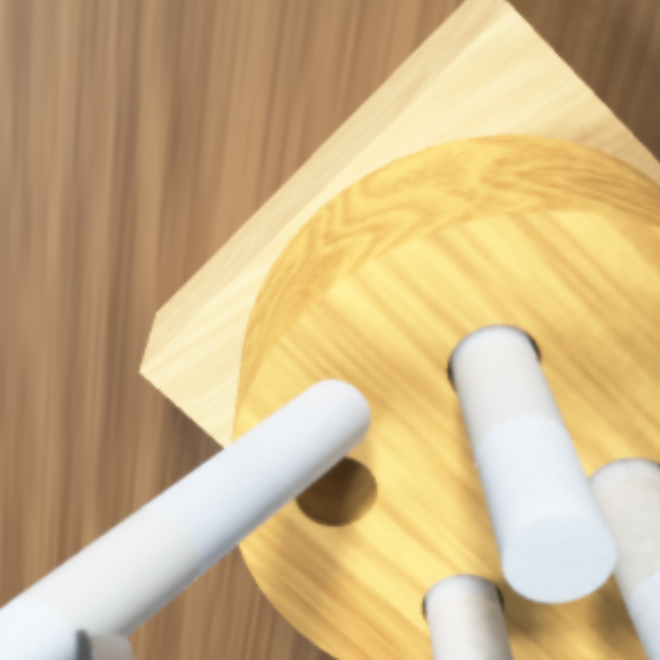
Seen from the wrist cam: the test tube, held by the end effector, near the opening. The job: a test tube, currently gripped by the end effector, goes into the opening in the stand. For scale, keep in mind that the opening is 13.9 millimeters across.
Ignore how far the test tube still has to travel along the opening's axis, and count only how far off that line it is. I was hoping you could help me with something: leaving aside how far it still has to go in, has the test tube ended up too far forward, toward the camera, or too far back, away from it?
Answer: forward
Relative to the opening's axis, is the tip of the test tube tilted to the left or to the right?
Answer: right
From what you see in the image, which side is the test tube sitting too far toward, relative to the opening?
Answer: The right
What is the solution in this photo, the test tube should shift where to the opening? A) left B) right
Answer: A
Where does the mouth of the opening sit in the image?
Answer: (335, 492)
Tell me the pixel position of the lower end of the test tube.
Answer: (337, 413)
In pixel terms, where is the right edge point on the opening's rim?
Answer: (377, 489)
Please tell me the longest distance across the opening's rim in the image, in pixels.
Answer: 83
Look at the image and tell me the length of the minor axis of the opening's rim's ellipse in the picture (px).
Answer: 70
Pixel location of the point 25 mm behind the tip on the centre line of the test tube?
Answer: (264, 469)
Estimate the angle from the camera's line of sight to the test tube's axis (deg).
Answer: 32
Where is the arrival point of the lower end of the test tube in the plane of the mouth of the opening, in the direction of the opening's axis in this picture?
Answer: (337, 403)
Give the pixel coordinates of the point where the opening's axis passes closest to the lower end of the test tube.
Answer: (336, 503)
